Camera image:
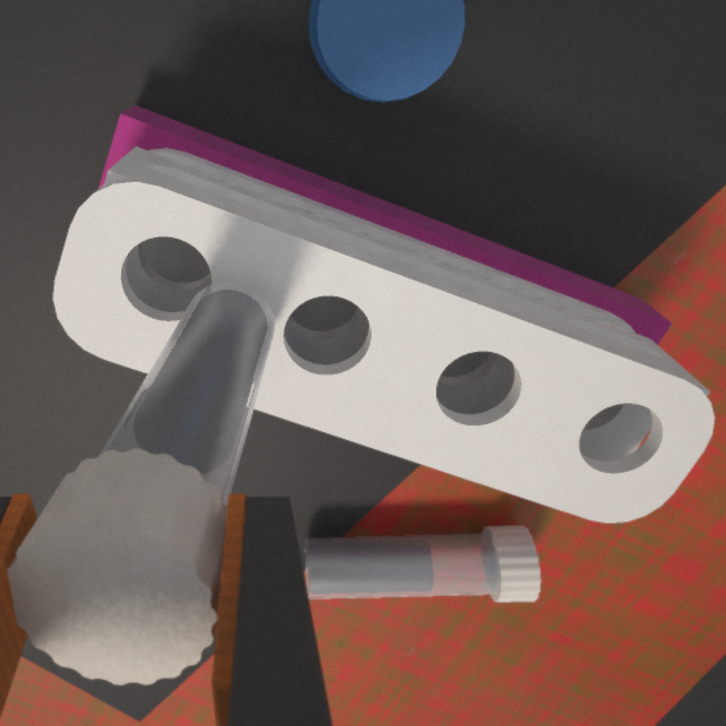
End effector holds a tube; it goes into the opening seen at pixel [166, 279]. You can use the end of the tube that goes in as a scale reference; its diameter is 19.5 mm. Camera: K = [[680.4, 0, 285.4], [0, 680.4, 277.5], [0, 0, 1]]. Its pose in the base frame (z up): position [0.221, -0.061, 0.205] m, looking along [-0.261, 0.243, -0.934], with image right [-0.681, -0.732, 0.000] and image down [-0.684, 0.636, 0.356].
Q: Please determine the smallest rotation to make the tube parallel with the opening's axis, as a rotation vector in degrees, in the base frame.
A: [4, -4, 0]
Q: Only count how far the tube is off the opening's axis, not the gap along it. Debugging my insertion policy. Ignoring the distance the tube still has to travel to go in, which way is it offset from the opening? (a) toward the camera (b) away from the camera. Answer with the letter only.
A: b
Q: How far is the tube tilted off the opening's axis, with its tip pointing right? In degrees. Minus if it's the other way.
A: 6
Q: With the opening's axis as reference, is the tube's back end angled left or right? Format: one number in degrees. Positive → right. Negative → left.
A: -6
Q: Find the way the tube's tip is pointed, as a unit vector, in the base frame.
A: [-0.07, -0.08, -0.99]
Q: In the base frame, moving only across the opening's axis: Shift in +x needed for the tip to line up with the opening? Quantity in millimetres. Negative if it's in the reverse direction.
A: 16
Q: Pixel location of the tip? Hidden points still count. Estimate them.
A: [231, 321]
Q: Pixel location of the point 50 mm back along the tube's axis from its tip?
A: [172, 459]
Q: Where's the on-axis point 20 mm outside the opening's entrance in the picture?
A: [149, 316]
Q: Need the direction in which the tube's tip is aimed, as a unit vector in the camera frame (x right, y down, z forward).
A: [0.10, -0.36, 0.93]
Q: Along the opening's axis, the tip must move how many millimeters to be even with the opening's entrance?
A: 5 mm
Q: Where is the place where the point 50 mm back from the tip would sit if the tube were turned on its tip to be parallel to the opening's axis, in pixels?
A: [206, 460]
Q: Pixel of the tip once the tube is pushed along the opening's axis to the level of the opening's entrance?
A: [232, 312]
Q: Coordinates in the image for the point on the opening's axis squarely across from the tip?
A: [162, 288]
